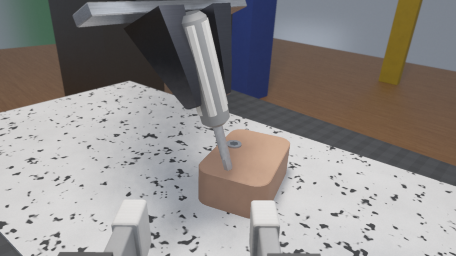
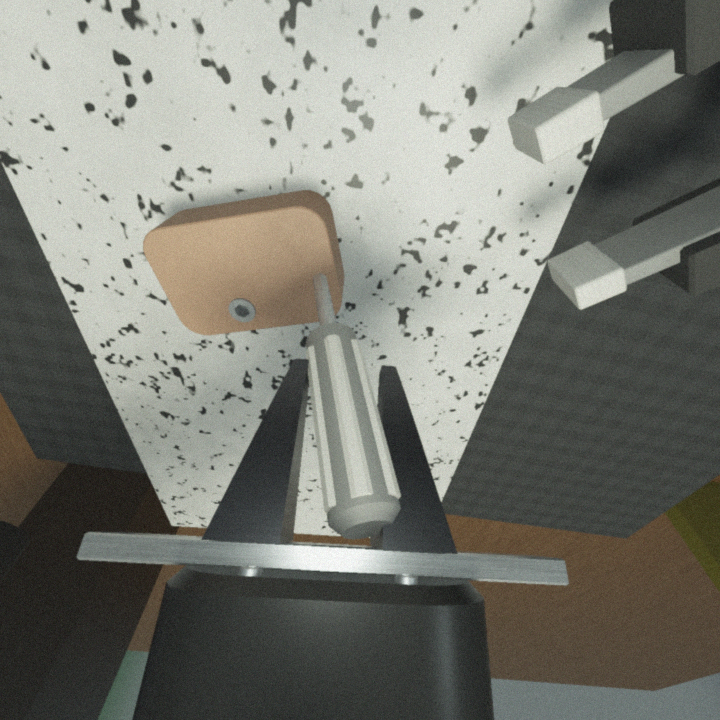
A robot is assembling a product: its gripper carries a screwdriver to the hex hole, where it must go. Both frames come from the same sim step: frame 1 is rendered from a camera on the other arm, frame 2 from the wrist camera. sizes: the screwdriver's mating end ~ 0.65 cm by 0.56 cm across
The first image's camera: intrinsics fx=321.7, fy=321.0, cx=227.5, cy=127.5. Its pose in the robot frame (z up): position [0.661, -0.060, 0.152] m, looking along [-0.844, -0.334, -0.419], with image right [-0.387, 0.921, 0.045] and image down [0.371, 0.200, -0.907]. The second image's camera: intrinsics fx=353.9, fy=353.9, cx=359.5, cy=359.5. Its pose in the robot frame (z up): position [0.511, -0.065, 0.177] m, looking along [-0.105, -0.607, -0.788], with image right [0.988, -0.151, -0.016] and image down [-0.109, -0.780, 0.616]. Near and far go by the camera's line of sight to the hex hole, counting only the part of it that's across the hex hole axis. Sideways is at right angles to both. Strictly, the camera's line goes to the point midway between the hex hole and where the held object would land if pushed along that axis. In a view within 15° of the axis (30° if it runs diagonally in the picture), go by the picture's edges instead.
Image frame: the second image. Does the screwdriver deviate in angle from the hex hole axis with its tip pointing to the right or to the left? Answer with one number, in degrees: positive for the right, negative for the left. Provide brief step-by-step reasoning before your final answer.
Tip at (319, 278)
50 mm back along its center line: (335, 361)
If it were straight, that would be at (303, 344)
The difference has a component of 37.6 px to the right
At about 2.93 px/mm, that's 37.6 / 2.93 = 12.8 mm
Its back end leans asin(12.8 / 50) = 15° that way, so its tip points to the left
Answer: -15

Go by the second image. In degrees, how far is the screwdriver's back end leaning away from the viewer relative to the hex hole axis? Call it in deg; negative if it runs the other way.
4

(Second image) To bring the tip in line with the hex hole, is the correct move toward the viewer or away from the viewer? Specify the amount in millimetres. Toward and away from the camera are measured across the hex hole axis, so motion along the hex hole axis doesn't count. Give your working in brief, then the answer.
The second image: tip at (319, 278), hex hole at (241, 311)
The first image: tip at (228, 168), hex hole at (233, 143)
Let g be the gap along the axis, d the offset away from the second image's camera, and s the offset to the right in the second image
s ≈ 26.1 mm
In the second image it looks -28.8 mm out along the axis: 0.58 g + 0.81 d - 0.1 s = -28.8
In the first image it looks -17.6 mm out along the axis: 0.89 g + 0.38 d - 0.26 s = -17.6
Solving: g = 2.4 mm, d = -34.0 mm
Answer: 34.0 mm away

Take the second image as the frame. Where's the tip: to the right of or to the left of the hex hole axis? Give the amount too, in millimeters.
26.1 mm right

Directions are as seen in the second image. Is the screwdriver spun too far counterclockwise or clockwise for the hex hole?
Clockwise

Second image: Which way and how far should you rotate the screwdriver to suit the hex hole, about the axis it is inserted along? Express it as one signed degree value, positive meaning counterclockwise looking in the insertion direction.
+14°
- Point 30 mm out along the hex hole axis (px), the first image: (236, 109)
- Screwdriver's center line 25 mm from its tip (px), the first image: (220, 138)
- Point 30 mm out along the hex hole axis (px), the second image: (221, 348)
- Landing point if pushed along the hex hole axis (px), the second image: (319, 276)
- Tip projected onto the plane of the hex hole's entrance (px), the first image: (228, 171)
